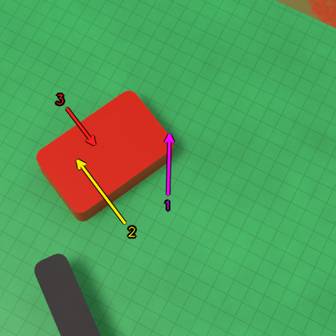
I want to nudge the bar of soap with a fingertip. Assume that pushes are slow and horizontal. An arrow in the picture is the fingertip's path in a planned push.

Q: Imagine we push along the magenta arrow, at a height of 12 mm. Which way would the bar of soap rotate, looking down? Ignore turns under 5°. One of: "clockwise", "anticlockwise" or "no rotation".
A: anticlockwise
